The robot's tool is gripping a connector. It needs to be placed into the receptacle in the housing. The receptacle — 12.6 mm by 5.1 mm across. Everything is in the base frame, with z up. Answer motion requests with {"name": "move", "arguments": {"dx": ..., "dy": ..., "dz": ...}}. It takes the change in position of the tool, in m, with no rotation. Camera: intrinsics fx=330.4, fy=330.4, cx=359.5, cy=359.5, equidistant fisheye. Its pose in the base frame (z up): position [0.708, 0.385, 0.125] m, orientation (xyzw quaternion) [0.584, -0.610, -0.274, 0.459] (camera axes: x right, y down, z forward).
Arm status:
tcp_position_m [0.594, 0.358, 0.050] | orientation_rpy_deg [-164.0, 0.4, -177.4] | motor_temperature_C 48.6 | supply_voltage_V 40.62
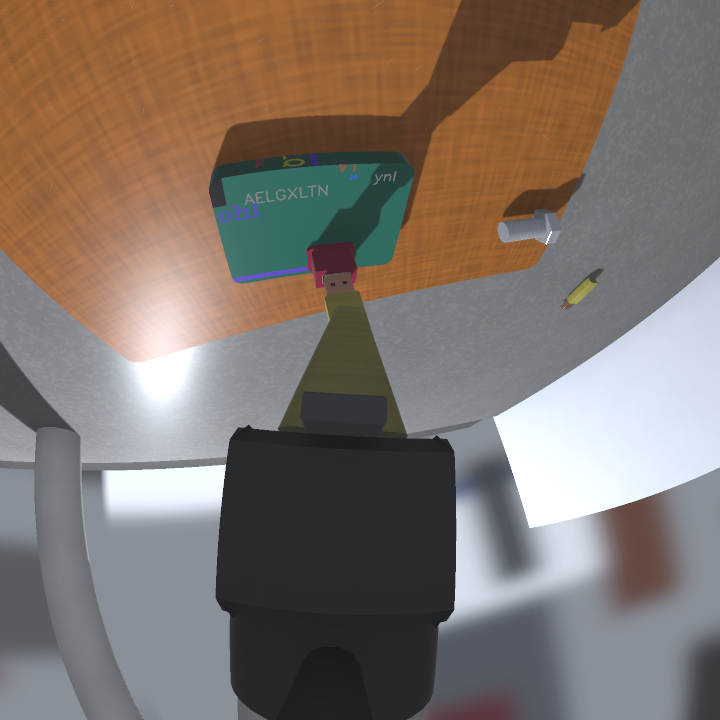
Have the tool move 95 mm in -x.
{"name": "move", "arguments": {"dx": -0.095, "dy": 0.000, "dz": 0.000}}
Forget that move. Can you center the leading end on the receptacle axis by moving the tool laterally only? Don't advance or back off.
{"name": "move", "arguments": {"dx": 0.000, "dy": 0.000, "dz": 0.000}}
